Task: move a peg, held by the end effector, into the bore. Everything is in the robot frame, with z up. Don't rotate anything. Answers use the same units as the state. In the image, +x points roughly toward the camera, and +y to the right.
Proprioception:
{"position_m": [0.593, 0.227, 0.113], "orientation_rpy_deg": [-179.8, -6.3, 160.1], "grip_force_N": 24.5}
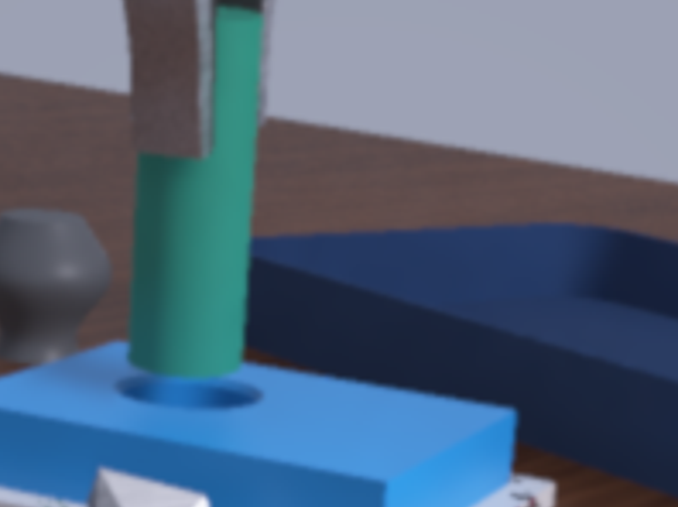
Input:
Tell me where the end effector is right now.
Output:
[0.593, 0.227, 0.113]
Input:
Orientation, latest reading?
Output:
[-179.8, -6.3, 160.1]
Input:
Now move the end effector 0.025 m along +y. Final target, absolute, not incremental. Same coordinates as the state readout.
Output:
[0.593, 0.252, 0.113]
